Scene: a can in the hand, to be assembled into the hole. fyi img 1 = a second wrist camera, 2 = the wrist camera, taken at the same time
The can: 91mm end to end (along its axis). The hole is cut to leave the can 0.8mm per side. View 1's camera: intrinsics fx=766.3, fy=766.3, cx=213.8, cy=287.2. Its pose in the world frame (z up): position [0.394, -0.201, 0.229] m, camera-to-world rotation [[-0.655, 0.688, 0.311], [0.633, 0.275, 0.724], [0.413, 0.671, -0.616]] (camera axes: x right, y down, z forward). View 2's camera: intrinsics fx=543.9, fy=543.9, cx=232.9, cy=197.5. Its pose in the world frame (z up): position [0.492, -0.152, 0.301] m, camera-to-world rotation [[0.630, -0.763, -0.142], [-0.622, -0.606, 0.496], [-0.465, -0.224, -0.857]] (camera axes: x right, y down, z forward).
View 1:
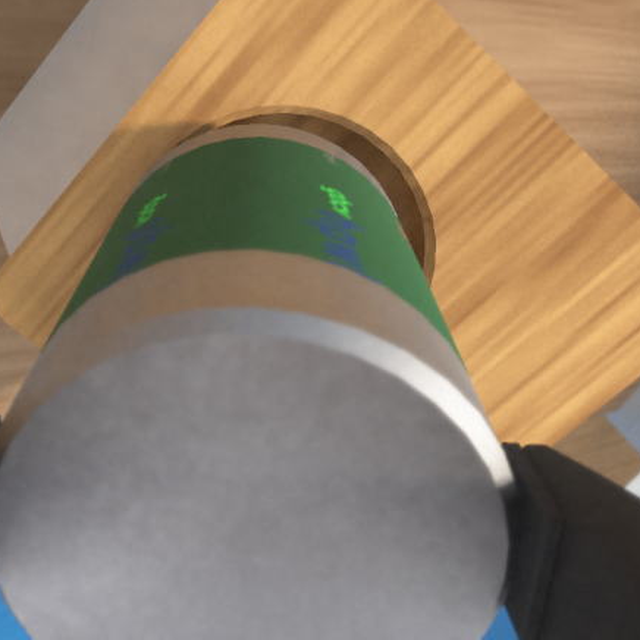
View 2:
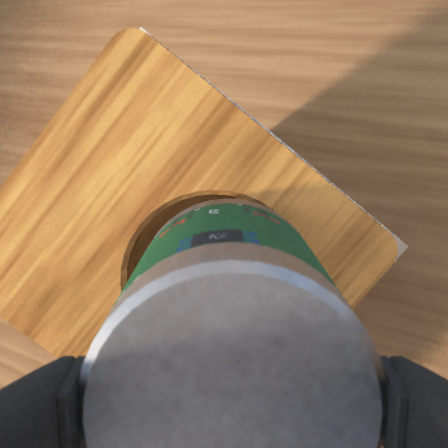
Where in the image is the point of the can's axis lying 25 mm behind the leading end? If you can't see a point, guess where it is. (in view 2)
(229, 307)
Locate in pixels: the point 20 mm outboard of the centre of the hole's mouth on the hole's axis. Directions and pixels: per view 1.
(281, 294)
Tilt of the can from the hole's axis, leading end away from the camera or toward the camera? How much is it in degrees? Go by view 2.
3° away
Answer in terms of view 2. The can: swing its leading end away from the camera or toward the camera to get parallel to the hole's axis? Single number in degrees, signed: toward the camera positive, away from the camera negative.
3
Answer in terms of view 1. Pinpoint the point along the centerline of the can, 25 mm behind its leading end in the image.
(254, 314)
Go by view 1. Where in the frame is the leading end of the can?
(256, 265)
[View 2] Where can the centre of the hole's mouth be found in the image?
(214, 282)
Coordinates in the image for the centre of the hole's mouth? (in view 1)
(279, 261)
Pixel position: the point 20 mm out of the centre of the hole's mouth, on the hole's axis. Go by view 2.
(213, 302)
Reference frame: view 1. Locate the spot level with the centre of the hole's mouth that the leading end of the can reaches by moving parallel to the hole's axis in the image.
(256, 261)
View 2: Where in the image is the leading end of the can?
(228, 284)
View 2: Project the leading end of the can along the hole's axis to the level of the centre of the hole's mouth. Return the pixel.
(228, 282)
